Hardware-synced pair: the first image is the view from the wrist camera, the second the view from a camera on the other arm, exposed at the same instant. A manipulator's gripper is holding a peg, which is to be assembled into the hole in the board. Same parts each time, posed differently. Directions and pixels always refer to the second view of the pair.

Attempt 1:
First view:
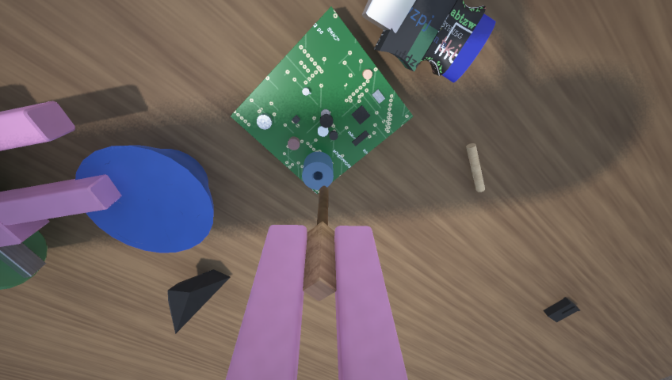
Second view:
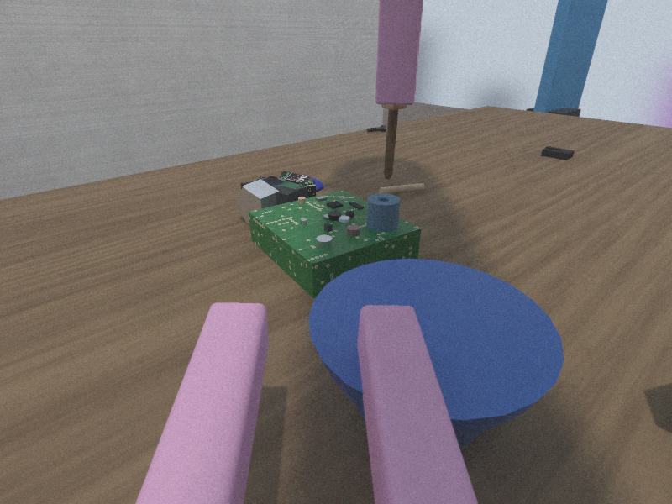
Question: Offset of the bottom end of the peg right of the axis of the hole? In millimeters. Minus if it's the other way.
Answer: +1.4
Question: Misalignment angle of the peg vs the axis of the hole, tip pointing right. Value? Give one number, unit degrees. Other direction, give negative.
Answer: -1
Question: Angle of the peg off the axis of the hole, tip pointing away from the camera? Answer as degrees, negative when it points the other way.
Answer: +1
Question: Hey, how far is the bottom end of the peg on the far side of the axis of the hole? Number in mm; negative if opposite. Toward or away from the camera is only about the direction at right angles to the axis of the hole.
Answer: +3.4
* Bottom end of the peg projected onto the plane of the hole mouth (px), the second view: (386, 196)
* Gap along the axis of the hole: 9.9 mm

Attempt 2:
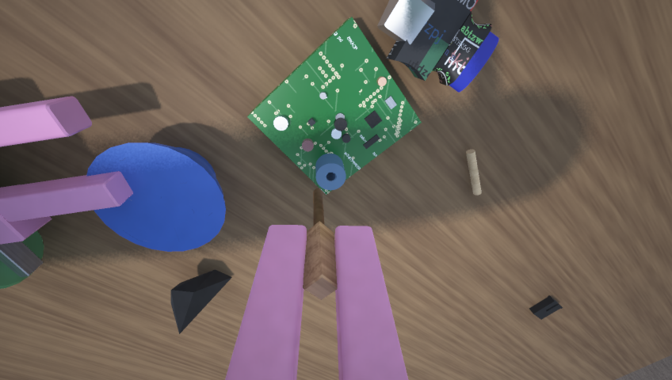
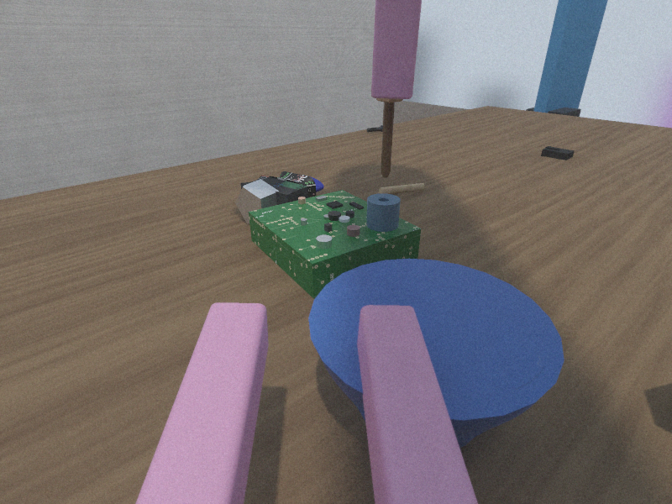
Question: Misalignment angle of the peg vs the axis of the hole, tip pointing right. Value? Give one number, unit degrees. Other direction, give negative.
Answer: 0
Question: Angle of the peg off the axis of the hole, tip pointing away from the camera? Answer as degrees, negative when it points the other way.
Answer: 0
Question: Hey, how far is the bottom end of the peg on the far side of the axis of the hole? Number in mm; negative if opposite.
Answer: -7.8
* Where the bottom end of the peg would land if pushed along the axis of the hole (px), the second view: (383, 204)
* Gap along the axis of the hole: 14.1 mm

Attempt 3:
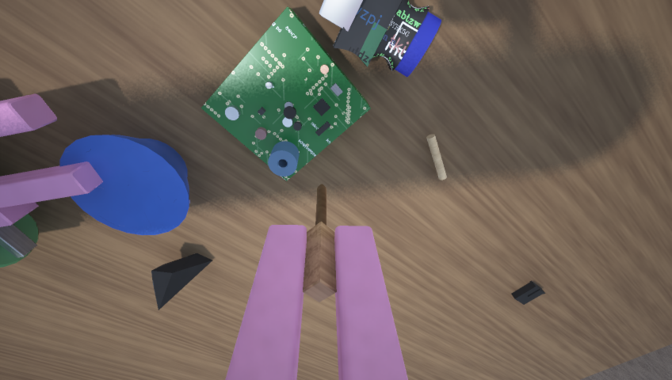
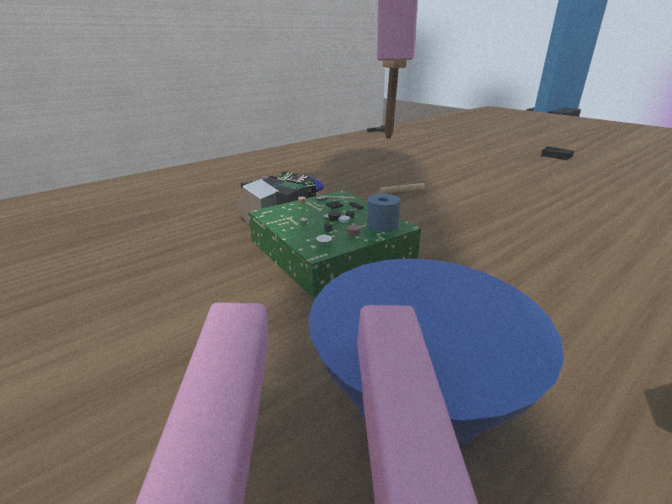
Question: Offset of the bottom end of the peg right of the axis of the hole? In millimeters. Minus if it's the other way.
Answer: +0.5
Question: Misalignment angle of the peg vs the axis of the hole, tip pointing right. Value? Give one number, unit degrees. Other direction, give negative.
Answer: -1
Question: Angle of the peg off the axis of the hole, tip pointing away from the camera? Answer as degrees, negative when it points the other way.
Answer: 0
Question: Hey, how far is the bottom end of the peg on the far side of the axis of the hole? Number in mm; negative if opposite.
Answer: +23.1
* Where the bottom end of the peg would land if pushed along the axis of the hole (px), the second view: (385, 184)
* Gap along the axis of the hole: 25.6 mm

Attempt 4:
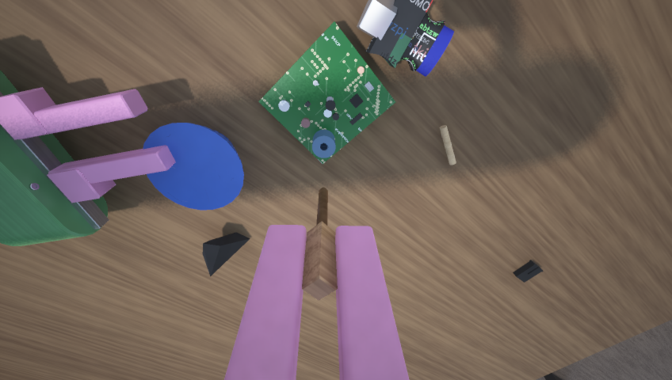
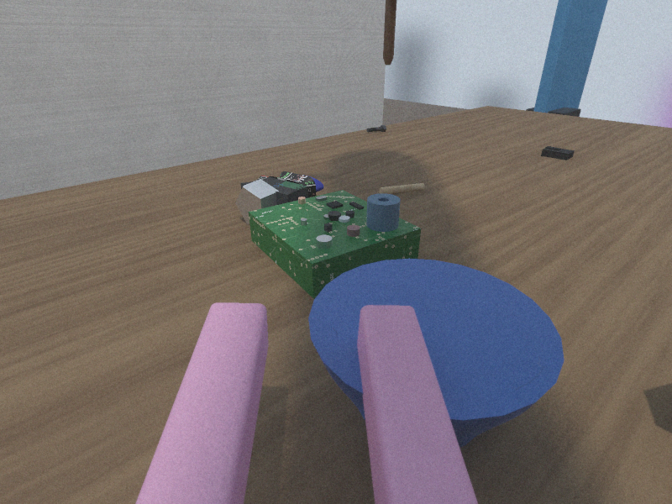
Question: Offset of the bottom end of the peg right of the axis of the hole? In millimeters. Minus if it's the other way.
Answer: -1.5
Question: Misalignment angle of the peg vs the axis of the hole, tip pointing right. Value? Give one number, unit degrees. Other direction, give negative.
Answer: 0
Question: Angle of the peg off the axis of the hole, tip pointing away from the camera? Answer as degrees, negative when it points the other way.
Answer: +1
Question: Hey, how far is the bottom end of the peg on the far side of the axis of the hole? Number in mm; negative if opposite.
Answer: +0.1
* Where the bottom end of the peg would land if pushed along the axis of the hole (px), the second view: (380, 198)
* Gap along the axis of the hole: 62.2 mm

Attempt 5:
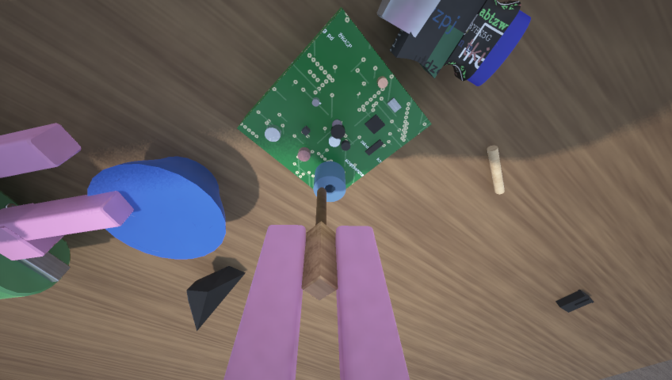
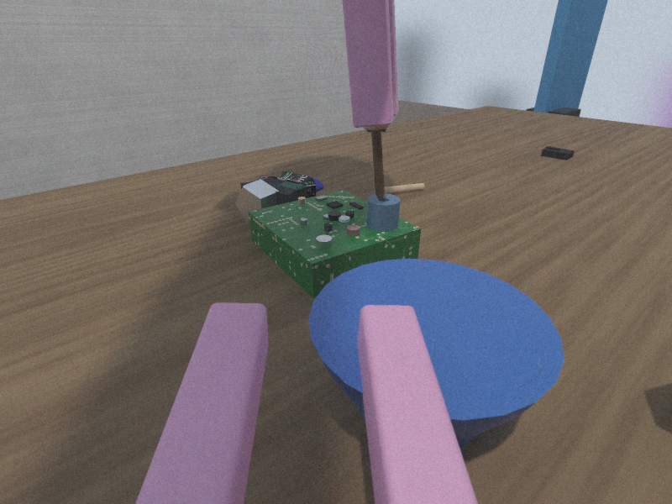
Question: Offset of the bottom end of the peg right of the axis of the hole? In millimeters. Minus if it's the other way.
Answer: -1.7
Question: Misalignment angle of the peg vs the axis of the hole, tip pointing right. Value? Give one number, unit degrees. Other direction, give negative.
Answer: +6
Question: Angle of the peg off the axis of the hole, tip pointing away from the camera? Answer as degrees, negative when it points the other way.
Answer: -2
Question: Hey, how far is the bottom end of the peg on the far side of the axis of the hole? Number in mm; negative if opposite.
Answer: -3.9
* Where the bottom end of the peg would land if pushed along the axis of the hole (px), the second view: (380, 201)
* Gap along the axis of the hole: 1.6 mm
